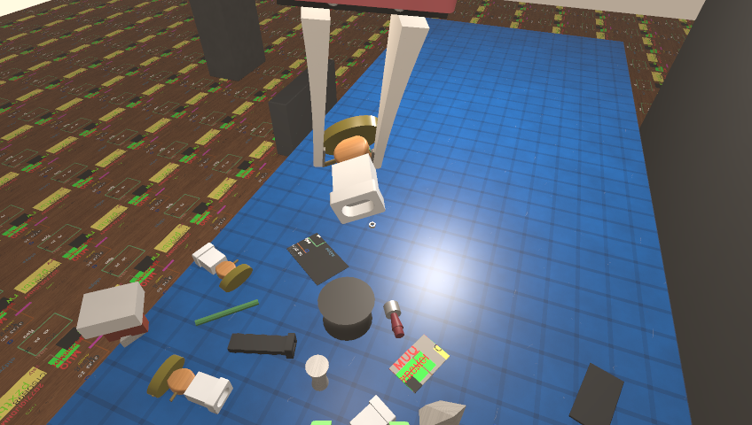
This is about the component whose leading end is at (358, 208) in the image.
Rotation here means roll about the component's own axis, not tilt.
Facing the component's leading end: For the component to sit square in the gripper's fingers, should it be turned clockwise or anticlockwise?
Clockwise

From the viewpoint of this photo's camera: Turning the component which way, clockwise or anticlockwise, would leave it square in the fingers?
Clockwise

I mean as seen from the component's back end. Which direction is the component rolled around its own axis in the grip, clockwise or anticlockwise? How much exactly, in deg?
Clockwise, 25.8°

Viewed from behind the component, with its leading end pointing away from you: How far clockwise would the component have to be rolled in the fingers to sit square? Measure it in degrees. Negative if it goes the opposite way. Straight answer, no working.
-25.8

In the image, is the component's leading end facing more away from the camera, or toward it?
Toward
